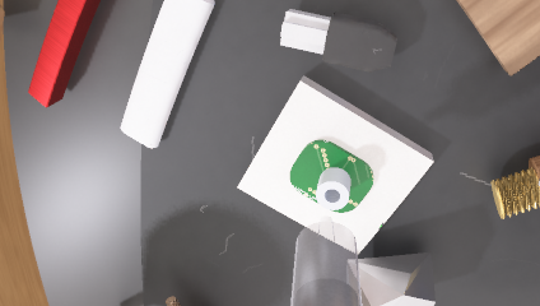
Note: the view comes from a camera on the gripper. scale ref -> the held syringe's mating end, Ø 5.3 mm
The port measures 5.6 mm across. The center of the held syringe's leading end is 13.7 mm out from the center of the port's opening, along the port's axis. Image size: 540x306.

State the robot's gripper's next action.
Swing the held syringe's rear end 7 deg left, pivoting on its leading end. Move the held syringe 1.4 mm closer to the camera. Then guide it straight in.

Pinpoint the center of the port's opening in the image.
(332, 196)

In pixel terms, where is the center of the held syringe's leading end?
(326, 221)

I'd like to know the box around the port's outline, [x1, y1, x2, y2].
[324, 189, 340, 202]

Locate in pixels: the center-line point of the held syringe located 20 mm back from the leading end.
(326, 261)

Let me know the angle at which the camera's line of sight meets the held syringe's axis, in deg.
36

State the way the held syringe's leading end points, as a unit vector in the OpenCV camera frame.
[0.00, -0.37, 0.93]

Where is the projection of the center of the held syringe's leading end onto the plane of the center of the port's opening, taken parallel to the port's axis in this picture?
(330, 199)

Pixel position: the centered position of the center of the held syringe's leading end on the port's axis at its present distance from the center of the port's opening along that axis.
(328, 217)

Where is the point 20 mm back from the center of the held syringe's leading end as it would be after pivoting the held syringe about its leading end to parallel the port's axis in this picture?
(318, 260)
